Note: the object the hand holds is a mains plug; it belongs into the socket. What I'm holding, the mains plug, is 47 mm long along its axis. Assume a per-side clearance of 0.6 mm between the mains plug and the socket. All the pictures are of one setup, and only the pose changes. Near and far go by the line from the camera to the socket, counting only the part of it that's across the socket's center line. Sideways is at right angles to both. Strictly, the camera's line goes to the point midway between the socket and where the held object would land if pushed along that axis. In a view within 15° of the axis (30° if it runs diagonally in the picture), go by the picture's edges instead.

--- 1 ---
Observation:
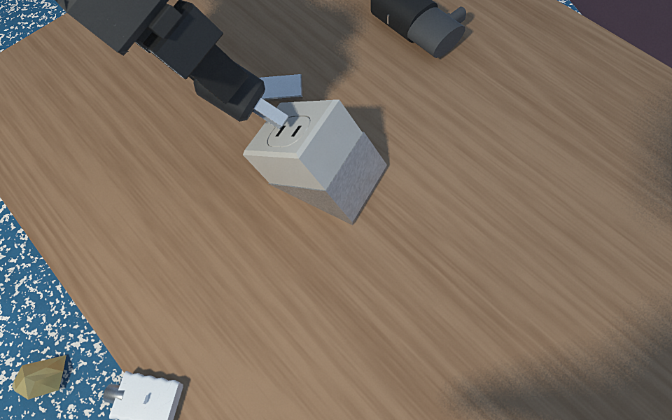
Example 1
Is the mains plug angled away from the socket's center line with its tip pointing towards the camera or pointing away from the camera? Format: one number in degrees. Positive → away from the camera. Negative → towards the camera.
-26
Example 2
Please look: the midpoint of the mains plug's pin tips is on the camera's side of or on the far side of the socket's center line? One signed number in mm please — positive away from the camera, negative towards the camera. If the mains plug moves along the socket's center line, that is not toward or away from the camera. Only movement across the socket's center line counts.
2.3
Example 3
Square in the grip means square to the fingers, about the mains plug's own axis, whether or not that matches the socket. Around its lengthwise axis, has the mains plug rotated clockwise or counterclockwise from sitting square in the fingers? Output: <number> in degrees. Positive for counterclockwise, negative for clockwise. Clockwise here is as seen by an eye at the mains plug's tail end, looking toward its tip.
8
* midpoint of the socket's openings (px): (288, 131)

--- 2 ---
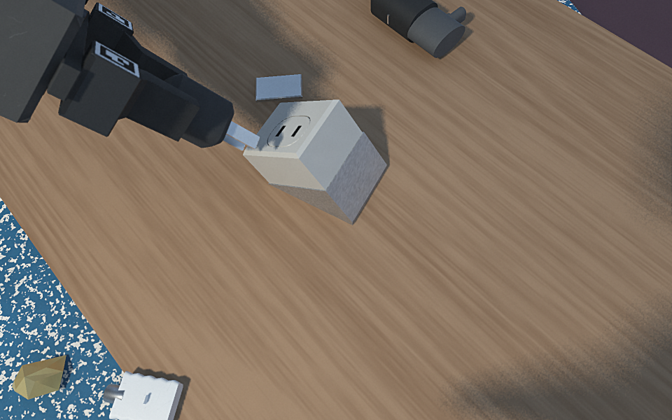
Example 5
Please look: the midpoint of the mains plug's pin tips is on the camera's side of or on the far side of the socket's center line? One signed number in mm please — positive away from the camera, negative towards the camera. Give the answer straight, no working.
-10.6
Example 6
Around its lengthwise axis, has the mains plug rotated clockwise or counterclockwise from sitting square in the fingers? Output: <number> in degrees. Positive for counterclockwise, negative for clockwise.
32
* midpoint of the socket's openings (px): (288, 131)

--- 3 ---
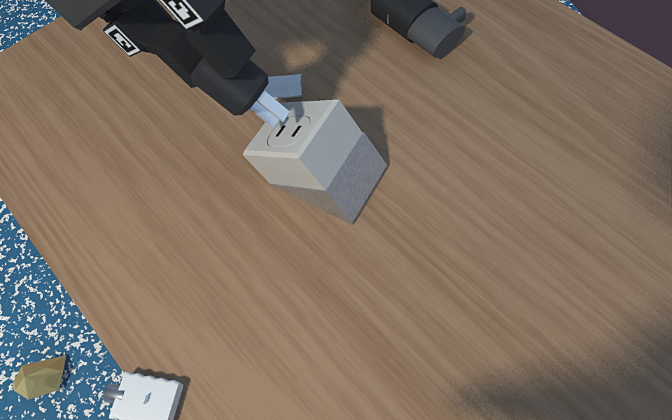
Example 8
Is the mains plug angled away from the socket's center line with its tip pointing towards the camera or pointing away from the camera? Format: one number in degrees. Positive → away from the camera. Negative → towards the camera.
-17
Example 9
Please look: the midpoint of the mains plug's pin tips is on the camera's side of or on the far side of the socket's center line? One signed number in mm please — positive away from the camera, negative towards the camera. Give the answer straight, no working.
-1.4
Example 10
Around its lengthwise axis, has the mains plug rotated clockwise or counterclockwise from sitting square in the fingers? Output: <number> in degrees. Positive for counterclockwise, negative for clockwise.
0
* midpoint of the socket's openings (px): (288, 131)

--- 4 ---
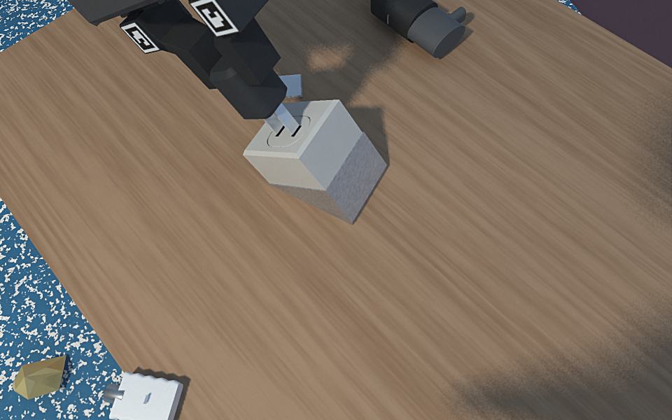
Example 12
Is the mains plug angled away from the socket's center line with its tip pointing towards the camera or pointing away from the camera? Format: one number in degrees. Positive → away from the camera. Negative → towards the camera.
0
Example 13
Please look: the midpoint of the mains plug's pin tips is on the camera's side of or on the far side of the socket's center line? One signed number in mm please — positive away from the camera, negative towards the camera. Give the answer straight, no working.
0.0
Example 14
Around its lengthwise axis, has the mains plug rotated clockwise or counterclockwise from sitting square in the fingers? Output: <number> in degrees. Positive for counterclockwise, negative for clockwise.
0
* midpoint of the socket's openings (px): (288, 131)

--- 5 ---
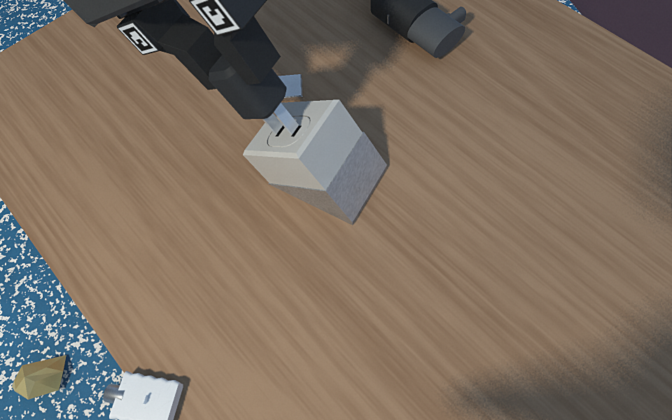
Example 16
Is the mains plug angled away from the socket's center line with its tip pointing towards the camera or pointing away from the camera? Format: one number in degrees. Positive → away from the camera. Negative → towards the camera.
0
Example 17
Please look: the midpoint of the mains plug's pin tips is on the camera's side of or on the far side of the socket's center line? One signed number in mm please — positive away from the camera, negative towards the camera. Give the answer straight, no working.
-0.6
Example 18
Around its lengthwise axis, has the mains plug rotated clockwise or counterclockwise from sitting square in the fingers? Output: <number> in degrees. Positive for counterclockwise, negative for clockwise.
-2
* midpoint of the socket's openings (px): (288, 131)

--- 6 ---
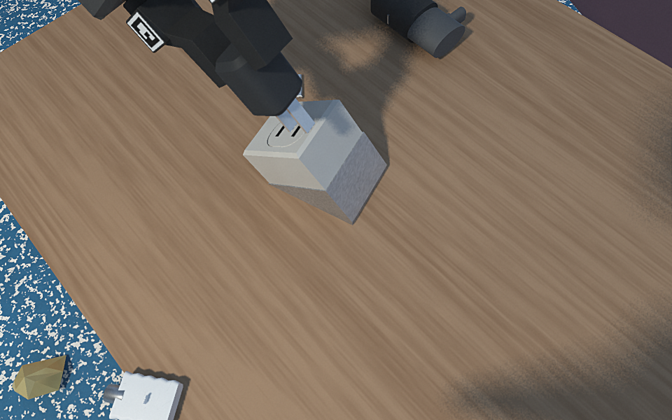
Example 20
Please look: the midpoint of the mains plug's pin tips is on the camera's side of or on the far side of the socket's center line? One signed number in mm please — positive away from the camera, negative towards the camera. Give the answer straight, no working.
-26.4
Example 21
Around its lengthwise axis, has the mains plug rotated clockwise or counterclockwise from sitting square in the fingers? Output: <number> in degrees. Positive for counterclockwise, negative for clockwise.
-4
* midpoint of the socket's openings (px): (288, 131)

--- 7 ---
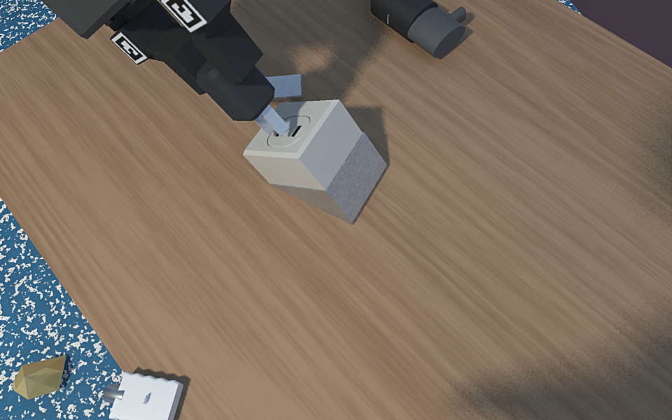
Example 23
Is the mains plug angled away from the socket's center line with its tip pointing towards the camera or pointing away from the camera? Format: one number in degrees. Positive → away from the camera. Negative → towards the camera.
-4
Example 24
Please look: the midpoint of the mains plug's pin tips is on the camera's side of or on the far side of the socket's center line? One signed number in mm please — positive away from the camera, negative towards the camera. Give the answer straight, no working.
-2.1
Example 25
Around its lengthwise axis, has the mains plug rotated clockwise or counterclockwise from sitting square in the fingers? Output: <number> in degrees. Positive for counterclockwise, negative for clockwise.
-7
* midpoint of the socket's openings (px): (288, 131)
